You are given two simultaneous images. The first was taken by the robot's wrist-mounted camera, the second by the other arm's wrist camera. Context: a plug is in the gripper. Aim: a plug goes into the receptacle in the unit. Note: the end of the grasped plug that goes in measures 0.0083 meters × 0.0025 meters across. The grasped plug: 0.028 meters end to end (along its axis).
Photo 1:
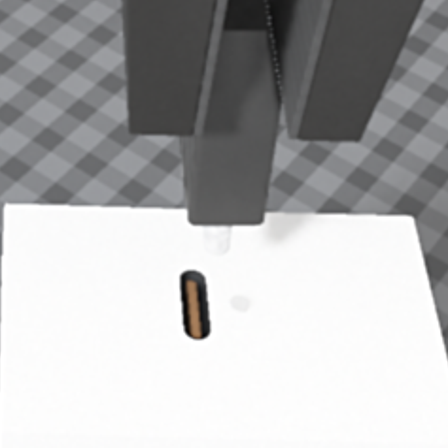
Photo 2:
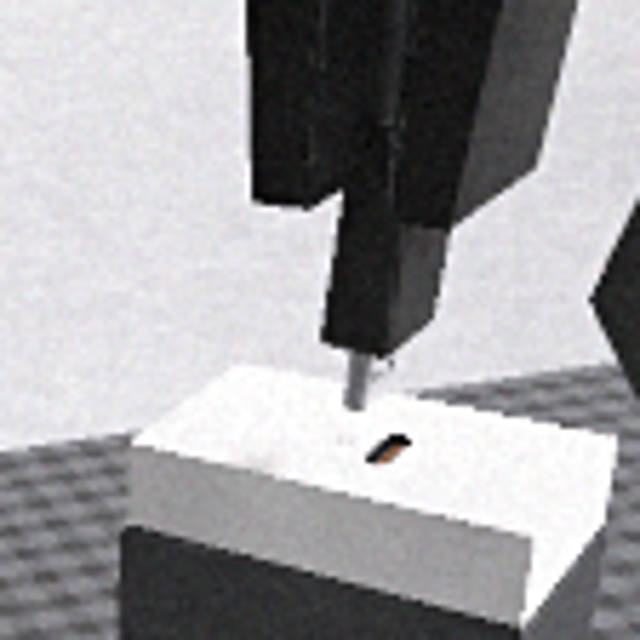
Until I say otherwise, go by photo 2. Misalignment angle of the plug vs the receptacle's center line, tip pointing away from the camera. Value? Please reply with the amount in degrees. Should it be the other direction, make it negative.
1
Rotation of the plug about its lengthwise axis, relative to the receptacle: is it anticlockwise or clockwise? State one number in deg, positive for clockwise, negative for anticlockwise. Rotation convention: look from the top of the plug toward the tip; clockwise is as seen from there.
0
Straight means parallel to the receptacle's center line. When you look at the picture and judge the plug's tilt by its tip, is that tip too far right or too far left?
The tip is too far left.
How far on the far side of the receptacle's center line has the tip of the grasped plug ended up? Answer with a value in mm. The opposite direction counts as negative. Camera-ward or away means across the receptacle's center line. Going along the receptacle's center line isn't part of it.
-3.7
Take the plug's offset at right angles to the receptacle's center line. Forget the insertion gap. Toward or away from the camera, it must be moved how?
Away from the camera
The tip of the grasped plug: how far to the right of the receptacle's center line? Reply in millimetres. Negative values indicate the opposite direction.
-2.6
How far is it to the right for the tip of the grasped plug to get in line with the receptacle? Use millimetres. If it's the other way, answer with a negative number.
2.6
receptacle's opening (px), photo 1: [194, 304]
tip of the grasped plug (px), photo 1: [214, 223]
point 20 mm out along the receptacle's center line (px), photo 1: [224, 163]
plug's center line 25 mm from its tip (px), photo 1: [235, 26]
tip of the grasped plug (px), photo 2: [365, 398]
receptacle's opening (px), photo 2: [387, 449]
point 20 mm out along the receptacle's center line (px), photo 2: [408, 262]
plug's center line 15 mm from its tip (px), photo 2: [390, 255]
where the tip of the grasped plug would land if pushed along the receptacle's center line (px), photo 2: [359, 461]
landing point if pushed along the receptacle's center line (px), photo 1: [204, 268]
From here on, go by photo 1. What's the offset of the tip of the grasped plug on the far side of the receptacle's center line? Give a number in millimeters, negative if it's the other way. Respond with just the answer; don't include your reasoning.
4.5
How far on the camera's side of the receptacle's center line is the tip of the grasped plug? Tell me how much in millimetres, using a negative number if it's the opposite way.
-4.5
